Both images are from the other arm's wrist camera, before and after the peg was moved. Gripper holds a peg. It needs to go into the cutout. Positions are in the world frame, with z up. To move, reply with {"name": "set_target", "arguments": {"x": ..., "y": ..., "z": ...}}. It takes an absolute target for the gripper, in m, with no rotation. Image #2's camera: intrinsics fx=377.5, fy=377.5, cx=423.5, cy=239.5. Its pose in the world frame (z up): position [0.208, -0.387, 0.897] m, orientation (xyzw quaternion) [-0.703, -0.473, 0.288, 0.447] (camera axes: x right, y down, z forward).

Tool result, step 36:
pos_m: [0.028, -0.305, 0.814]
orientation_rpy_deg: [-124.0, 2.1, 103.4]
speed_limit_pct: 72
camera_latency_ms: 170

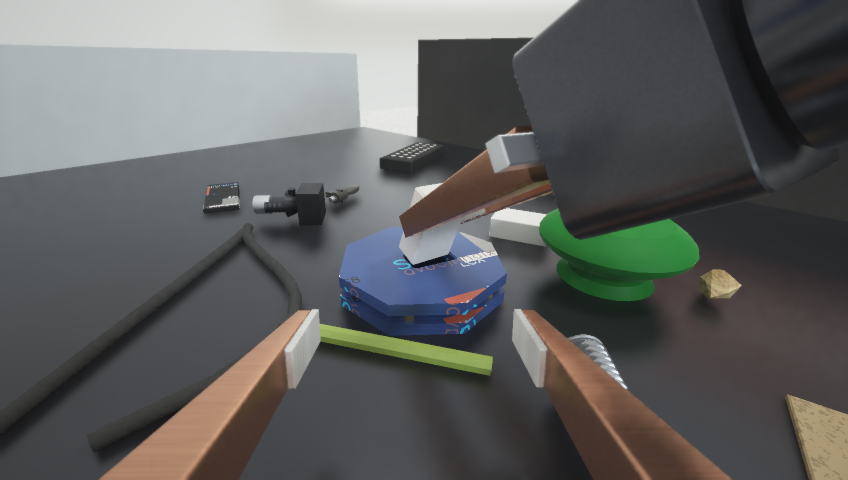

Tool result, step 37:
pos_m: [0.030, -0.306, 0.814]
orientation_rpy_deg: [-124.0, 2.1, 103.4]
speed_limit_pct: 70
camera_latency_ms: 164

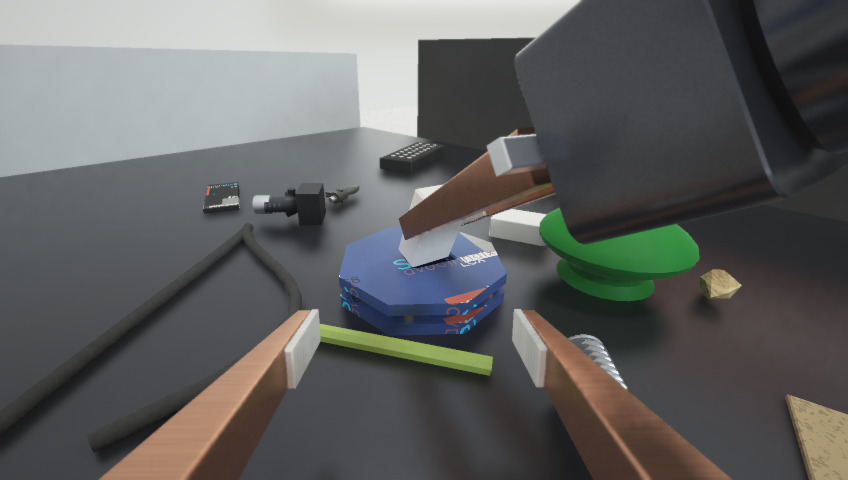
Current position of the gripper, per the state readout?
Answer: [0.030, -0.306, 0.814]
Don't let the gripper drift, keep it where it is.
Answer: {"name": "set_target", "arguments": {"x": 0.030, "y": -0.306, "z": 0.814}}
